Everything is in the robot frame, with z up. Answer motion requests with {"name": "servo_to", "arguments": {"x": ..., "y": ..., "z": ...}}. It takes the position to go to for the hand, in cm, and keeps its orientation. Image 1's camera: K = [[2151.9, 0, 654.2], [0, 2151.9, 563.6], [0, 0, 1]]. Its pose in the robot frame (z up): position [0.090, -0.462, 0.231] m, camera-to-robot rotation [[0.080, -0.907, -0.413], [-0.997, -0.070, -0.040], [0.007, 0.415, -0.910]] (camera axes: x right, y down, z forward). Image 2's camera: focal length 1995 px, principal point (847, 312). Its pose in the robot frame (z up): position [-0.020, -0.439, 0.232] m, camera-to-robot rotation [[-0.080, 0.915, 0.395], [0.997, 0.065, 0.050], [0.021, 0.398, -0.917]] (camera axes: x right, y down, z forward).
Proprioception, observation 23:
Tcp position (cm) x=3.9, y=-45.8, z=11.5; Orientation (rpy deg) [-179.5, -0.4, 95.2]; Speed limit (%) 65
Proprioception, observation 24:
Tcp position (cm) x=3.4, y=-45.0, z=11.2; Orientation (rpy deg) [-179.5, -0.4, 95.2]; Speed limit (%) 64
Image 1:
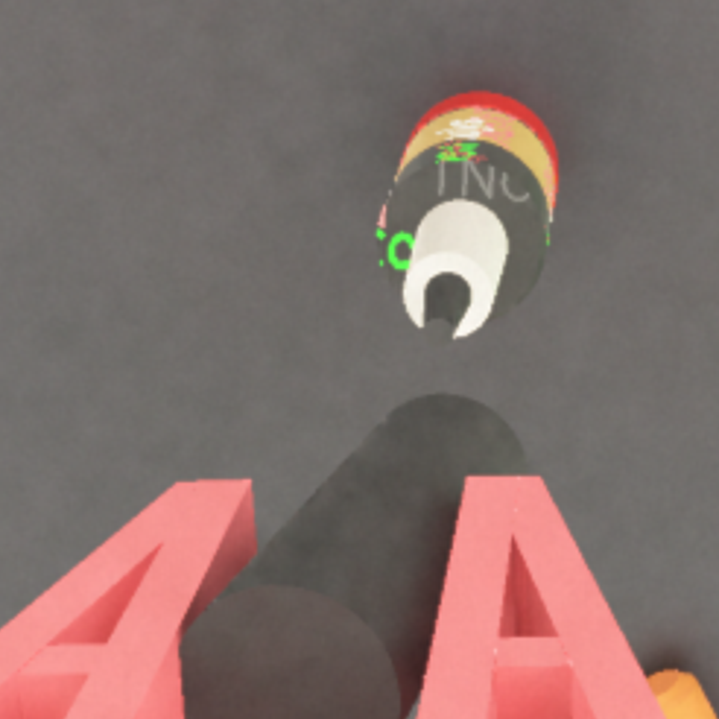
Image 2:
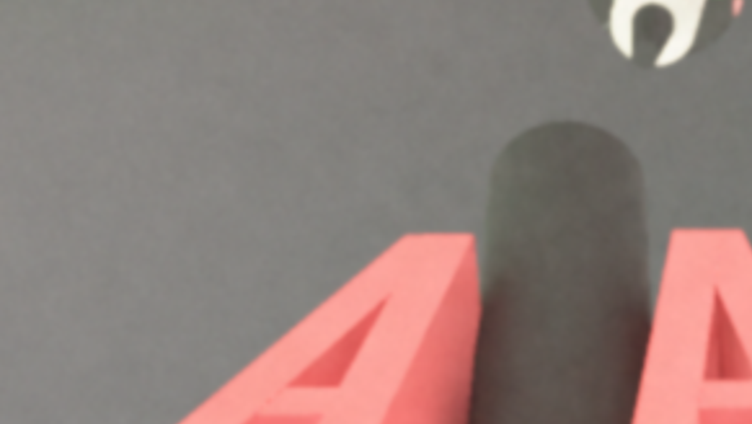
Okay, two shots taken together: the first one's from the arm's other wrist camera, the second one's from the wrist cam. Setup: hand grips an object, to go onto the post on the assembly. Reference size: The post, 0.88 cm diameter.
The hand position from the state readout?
x=3.4, y=-45.0, z=11.2
